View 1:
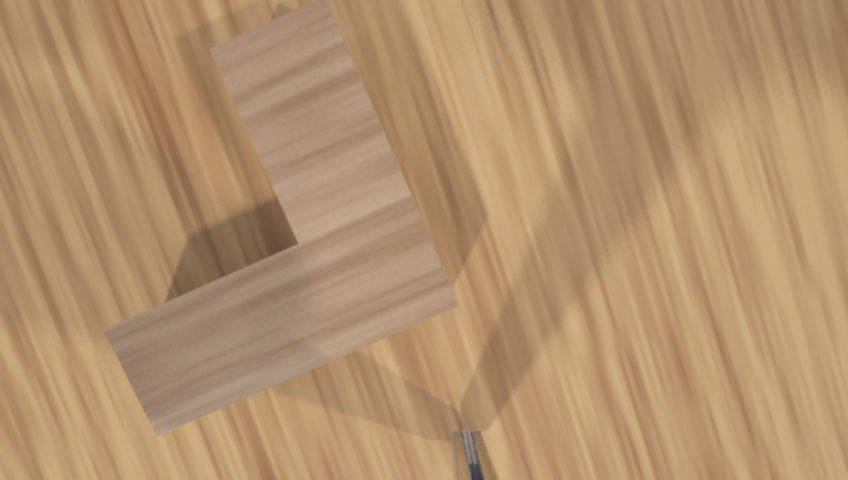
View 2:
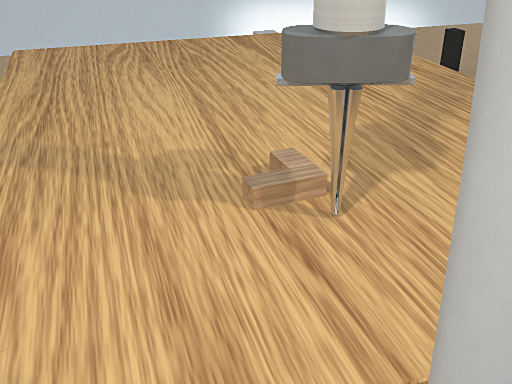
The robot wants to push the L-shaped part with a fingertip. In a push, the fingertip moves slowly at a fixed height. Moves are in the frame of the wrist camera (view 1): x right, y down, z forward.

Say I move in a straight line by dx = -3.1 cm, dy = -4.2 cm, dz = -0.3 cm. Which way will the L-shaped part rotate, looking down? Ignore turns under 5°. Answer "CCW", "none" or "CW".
none

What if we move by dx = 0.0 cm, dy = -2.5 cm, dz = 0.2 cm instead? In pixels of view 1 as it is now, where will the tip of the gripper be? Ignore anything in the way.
(465, 345)

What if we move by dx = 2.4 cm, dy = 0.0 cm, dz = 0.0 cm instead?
(556, 443)

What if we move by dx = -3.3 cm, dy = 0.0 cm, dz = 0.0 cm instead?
(340, 443)

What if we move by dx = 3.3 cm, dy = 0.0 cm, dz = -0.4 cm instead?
(595, 450)
